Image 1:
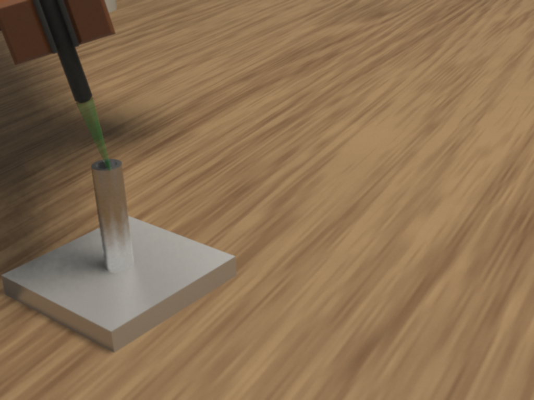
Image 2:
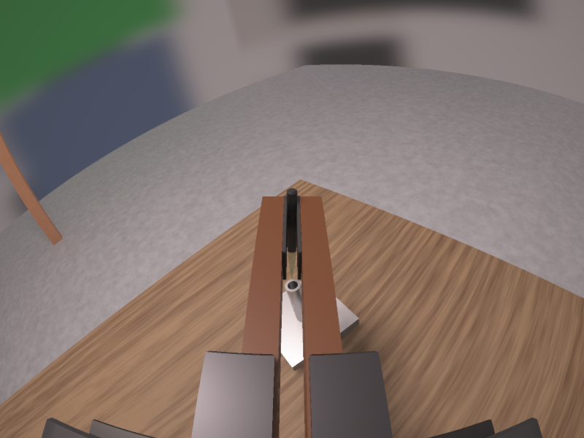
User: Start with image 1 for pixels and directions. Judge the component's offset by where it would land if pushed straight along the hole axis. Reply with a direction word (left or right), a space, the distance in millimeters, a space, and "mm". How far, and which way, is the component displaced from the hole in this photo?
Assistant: right 0.9 mm
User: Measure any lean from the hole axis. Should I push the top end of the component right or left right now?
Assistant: Right
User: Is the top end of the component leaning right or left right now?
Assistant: Left
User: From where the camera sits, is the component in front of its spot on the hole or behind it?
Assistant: in front
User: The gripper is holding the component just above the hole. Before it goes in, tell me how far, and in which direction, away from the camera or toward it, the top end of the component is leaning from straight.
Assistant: 2 degrees, toward the camera
